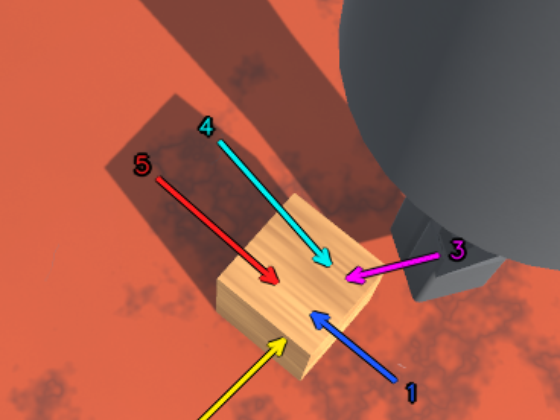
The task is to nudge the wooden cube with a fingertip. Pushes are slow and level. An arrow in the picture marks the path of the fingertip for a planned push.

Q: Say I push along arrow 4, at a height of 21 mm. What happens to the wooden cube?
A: It slides, and turns clockwise by about 45° (seen from above).
